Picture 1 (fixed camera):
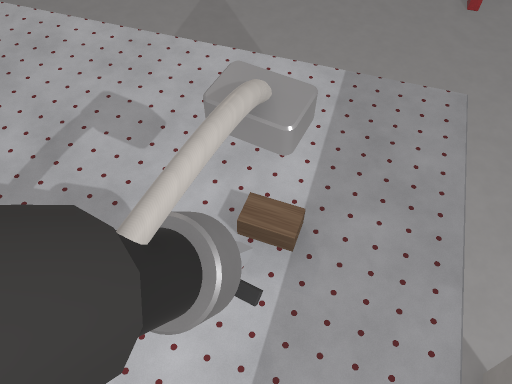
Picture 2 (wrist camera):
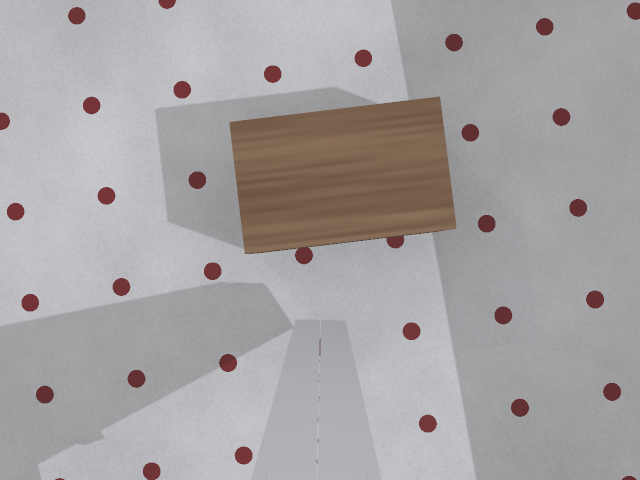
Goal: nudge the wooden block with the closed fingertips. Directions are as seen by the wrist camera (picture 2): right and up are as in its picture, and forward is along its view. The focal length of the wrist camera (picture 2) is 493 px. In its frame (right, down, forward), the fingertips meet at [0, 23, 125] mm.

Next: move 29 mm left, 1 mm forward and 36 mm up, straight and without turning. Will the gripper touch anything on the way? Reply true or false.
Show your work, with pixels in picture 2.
Path of the gripper's tip: [320, 332] to [205, 188]
Height above the table: 14 mm to 14 mm
After 20 mm, a finger hits the wooden block at [246, 253].
Answer: true

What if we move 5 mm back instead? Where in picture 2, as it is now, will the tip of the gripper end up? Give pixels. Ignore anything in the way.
[320, 335]
